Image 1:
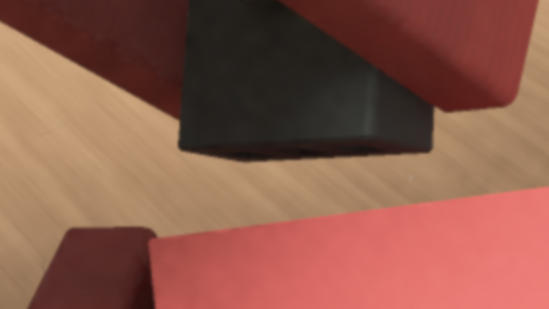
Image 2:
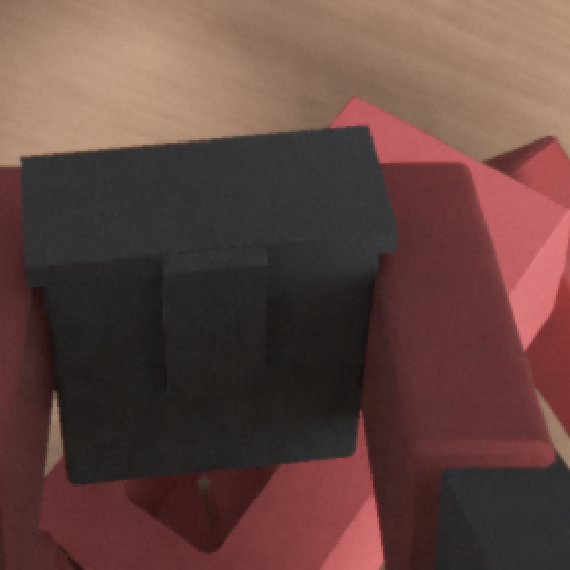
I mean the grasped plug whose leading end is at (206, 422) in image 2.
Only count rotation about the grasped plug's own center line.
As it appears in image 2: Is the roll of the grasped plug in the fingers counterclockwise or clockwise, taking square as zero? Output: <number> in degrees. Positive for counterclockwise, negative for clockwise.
6.2
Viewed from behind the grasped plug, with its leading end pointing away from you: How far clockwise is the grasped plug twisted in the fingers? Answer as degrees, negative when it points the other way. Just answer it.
-6.2
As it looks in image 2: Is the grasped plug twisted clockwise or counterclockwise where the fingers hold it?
counterclockwise
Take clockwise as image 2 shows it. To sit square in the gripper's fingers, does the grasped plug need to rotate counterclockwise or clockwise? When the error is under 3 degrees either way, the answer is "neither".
clockwise
